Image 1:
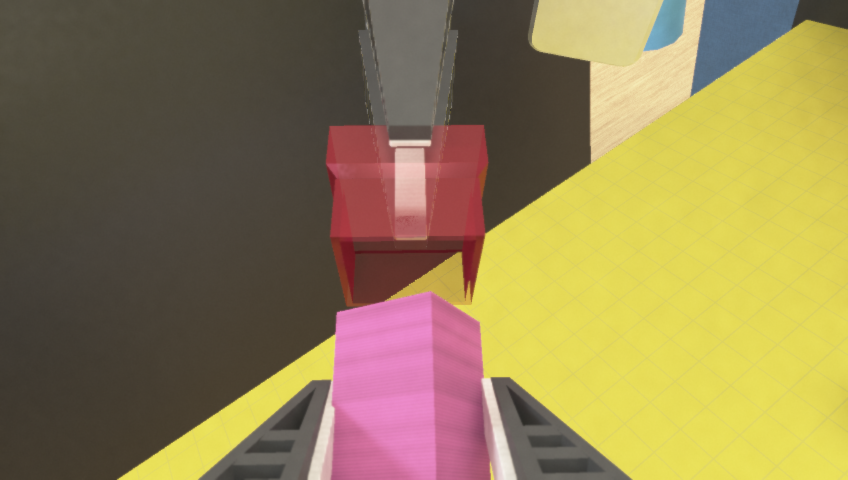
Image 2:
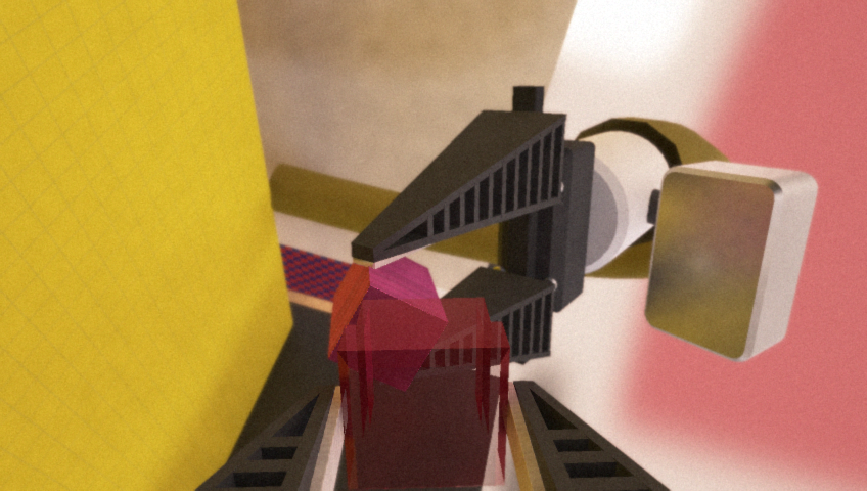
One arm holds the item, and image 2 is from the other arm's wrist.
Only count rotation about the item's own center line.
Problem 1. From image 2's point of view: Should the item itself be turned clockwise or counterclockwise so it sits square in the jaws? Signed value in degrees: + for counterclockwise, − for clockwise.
31

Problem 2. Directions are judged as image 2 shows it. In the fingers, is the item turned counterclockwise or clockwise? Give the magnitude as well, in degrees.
clockwise, 31 degrees

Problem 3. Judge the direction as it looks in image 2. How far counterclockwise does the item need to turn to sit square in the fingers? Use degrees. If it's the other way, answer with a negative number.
31

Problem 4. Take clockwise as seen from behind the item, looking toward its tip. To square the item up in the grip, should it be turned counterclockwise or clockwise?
clockwise
